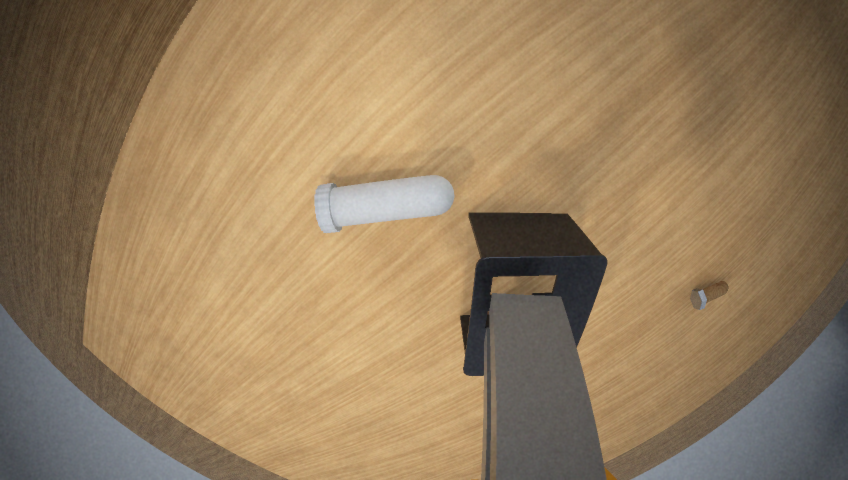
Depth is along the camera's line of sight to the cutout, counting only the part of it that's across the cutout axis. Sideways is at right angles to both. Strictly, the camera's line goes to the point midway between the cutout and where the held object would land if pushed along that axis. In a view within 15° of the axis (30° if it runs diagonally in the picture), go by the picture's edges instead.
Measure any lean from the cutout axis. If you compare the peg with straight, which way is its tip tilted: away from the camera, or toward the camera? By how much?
Away from the camera, 4.1 degrees
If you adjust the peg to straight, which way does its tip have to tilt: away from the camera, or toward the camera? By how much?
Toward the camera, 4.1 degrees
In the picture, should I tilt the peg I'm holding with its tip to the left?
Yes
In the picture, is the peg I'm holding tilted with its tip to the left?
No
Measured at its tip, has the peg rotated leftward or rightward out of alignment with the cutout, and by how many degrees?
Rightward, 6.8°
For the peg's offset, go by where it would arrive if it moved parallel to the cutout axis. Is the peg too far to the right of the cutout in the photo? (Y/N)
N
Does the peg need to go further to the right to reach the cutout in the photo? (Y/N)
Y
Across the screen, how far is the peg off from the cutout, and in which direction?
3.5 mm to the left
